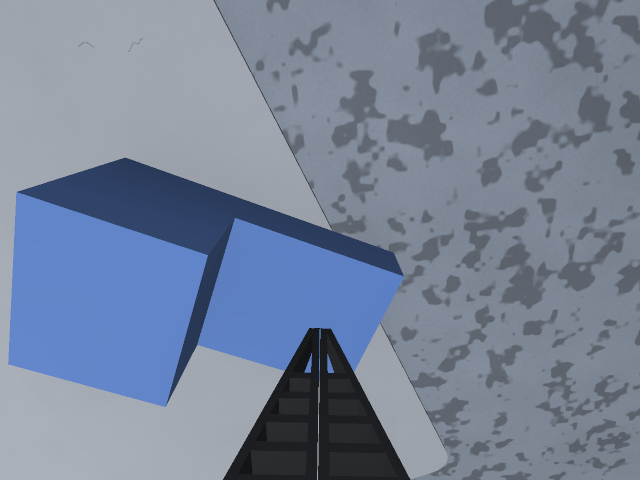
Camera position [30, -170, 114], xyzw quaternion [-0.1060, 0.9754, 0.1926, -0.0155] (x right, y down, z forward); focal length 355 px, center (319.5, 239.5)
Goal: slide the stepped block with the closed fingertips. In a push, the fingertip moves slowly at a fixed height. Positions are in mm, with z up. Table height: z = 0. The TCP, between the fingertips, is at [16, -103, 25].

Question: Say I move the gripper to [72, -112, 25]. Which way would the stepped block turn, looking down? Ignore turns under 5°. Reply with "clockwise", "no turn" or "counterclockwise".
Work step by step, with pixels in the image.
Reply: The push goes from [319, 335] to [135, 275].
In the image, it goes mostly left.
The center of mass is at [203, 281]. Projected to the push's height, it's at [195, 294].
The push's line passes through the center of mass.
Pushing left, through the center of mass, slides it with almost no turn.
Answer: no turn
